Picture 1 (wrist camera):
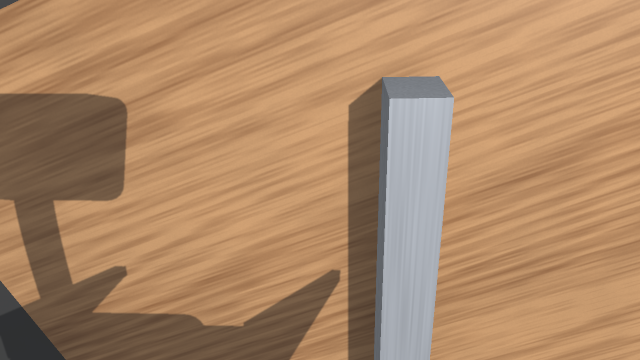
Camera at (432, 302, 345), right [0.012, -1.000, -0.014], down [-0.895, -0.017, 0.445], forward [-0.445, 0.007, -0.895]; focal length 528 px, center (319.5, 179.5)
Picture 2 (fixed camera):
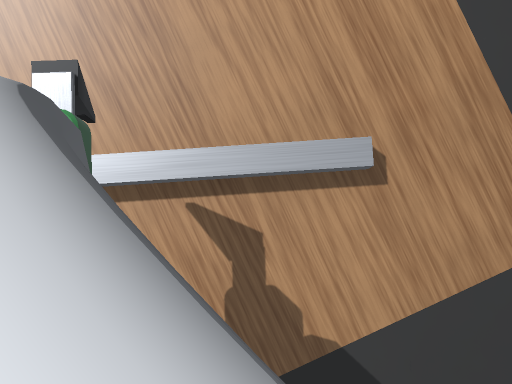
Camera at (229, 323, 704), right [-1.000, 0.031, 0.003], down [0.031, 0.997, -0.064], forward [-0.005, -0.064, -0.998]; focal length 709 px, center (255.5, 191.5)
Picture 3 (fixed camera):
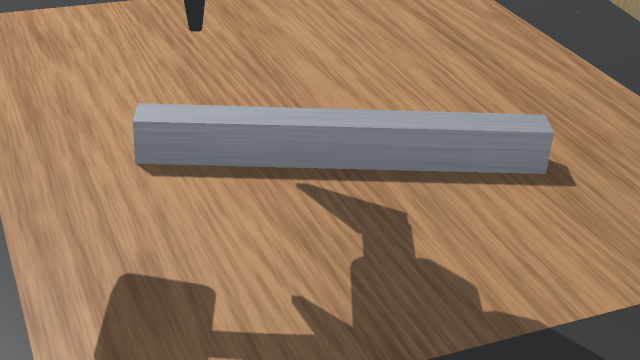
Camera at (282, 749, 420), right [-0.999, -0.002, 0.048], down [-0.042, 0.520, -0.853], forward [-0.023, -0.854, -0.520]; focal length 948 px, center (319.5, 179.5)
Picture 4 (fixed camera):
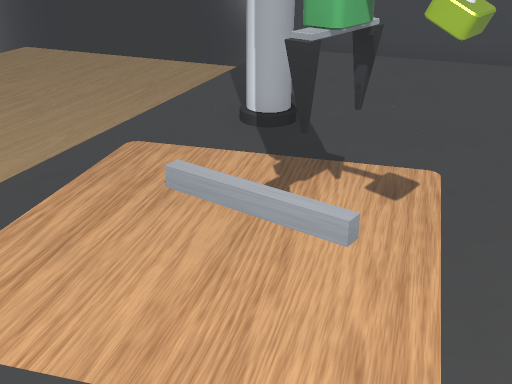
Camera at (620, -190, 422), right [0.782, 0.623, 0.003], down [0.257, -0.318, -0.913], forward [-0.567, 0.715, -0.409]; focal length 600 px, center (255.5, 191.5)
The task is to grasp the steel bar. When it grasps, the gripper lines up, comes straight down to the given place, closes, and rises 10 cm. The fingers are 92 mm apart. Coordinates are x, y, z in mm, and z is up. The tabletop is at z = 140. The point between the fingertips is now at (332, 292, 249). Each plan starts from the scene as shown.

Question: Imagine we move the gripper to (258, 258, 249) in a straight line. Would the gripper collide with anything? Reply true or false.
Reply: false

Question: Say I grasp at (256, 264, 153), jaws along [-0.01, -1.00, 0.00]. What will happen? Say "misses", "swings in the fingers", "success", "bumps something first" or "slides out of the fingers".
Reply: success

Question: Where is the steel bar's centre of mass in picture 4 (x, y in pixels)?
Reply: (253, 198)

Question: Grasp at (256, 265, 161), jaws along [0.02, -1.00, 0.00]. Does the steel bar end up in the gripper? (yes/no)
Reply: yes

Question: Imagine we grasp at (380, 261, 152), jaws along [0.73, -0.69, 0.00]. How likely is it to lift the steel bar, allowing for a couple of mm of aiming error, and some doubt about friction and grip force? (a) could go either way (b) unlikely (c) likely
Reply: b

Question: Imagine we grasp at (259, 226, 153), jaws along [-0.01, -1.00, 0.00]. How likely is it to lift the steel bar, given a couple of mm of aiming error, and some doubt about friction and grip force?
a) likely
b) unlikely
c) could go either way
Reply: b

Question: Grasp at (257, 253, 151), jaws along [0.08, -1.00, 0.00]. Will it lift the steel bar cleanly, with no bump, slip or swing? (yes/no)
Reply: yes

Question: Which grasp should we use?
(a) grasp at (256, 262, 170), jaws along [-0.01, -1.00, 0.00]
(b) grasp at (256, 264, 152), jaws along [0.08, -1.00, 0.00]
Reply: (b)

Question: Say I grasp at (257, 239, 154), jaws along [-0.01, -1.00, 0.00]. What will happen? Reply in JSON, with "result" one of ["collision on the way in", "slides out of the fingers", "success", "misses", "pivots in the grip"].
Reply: {"result": "success"}

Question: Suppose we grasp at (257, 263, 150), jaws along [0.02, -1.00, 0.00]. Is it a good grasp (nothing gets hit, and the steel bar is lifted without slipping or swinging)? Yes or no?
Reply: Yes
